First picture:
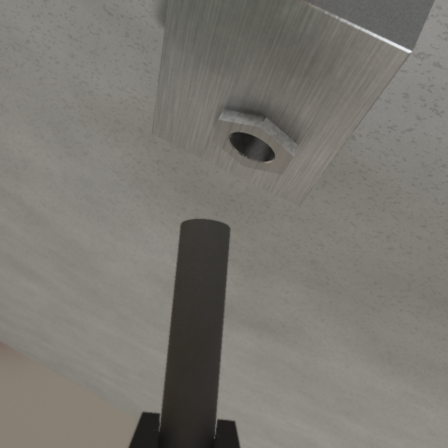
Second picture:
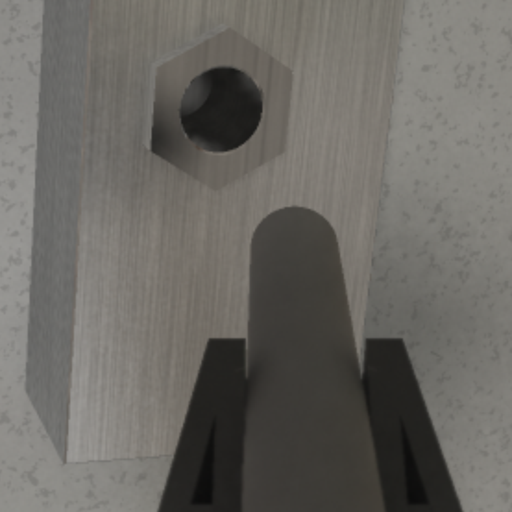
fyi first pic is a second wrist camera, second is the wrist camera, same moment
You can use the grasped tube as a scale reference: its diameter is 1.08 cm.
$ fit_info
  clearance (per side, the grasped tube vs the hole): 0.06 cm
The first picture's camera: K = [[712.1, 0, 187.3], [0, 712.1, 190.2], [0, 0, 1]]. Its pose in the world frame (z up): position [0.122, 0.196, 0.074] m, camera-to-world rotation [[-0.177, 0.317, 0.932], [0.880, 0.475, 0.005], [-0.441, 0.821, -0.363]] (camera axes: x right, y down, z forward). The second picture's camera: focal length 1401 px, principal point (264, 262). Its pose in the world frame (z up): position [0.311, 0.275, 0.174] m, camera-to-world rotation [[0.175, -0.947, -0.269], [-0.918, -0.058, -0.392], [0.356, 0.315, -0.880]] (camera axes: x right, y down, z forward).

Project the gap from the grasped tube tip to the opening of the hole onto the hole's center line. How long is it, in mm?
27.6 mm
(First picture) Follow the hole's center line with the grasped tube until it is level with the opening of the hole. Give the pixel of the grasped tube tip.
(257, 126)
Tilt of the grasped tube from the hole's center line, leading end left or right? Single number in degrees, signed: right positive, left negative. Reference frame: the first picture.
-21
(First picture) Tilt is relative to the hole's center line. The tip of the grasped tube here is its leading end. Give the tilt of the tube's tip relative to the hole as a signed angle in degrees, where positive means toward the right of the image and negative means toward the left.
-21°
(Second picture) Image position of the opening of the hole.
(222, 110)
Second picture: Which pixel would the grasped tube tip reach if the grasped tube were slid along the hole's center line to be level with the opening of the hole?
(220, 188)
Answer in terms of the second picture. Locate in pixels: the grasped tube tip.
(294, 248)
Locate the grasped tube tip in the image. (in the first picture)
(205, 227)
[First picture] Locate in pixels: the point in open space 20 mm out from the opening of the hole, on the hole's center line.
(216, 216)
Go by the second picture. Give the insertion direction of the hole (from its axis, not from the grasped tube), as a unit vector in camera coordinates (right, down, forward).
[-0.36, -0.32, 0.88]
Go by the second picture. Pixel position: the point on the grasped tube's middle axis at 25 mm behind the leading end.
(299, 317)
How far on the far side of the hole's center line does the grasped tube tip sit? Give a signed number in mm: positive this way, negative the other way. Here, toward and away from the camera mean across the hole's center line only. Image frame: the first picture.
-11.1
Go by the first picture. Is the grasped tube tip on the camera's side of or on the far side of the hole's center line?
camera's side
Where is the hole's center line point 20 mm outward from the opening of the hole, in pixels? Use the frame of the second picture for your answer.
(275, 145)
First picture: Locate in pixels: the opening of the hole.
(251, 148)
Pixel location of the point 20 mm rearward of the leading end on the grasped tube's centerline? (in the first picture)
(197, 319)
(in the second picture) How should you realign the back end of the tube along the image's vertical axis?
Tilt it down
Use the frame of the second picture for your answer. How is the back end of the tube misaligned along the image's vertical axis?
Tilted up
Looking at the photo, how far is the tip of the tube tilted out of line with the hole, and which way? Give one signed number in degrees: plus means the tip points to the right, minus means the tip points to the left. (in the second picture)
21°
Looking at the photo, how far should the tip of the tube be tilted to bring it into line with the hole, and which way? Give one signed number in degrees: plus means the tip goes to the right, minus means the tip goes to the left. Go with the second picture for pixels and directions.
-21°
